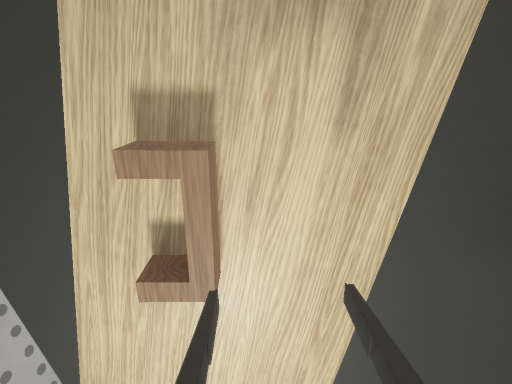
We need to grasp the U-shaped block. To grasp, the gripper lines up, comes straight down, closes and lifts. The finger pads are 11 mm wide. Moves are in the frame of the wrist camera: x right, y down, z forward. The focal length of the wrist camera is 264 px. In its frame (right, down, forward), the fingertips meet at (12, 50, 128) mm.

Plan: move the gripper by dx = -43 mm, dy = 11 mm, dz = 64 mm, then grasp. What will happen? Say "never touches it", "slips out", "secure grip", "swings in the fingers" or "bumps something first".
bumps something first
